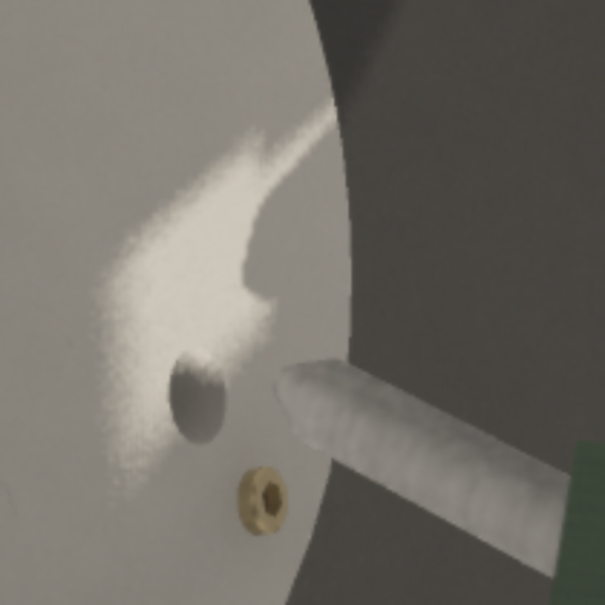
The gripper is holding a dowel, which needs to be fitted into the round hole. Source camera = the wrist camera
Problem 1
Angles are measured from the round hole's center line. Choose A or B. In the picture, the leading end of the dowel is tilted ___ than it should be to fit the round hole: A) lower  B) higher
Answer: B
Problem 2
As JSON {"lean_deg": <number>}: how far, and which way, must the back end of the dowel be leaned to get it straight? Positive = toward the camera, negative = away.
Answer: {"lean_deg": -4}
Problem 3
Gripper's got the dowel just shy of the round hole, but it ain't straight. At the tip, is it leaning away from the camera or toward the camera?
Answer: Away
